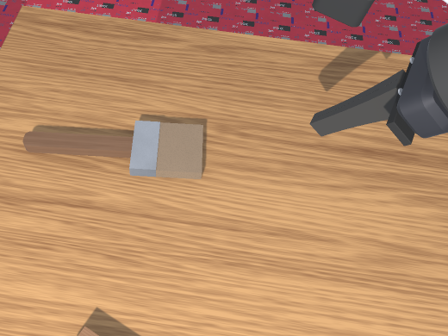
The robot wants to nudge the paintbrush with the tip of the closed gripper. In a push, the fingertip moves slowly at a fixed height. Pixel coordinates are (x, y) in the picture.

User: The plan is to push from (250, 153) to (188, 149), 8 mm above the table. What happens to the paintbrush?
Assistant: It slides along with almost no turn.
